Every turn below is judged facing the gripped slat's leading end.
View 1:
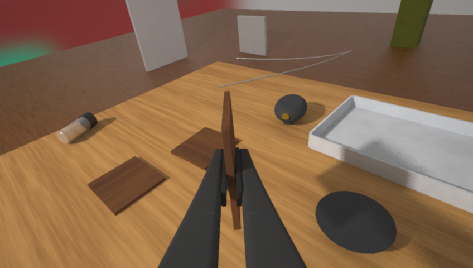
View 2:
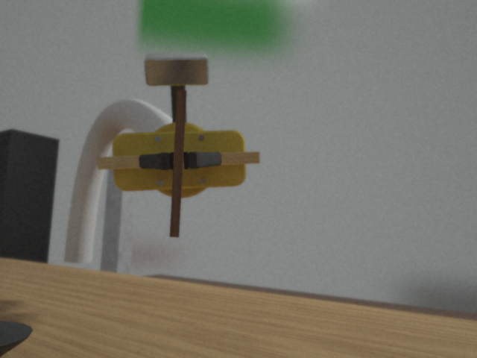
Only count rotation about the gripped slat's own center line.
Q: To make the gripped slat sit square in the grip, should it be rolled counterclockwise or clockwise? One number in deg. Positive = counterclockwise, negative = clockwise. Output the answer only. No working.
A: 5

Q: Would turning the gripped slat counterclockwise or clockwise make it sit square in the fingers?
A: counterclockwise

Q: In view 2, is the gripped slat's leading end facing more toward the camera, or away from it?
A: toward

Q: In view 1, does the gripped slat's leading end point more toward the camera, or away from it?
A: away
